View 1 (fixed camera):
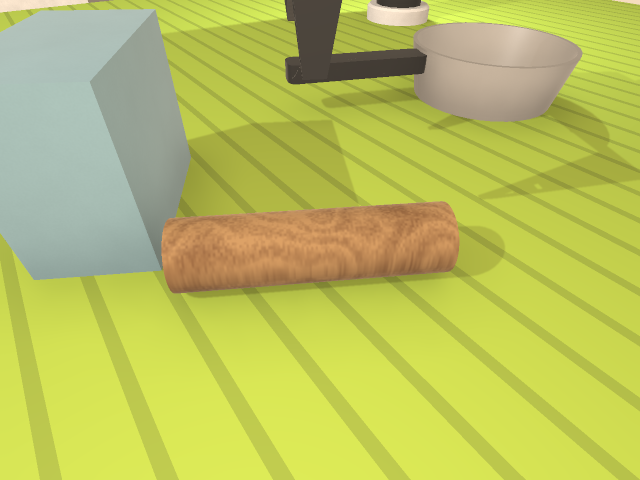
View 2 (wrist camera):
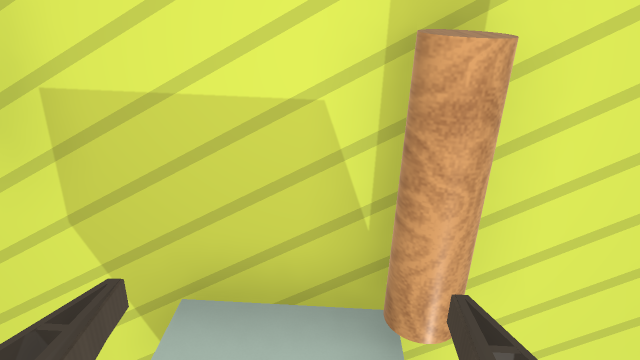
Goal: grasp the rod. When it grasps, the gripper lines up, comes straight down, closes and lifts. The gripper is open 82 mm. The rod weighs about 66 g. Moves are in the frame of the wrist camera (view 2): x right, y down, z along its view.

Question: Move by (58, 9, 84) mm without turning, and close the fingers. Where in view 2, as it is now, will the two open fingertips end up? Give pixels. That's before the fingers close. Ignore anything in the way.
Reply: (338, 263) and (522, 271)

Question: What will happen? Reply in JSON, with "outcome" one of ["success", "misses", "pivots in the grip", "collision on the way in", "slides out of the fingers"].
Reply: {"outcome": "success"}

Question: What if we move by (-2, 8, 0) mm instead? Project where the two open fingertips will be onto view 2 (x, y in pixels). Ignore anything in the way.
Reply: (118, 326) and (440, 341)

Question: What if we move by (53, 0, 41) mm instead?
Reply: (330, 262) and (567, 273)

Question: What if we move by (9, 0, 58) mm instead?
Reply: (216, 254) and (427, 263)

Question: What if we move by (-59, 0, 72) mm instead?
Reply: (63, 248) and (256, 257)

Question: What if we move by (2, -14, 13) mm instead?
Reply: (155, 233) and (443, 245)

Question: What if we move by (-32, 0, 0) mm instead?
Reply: (2, 292) and (321, 308)
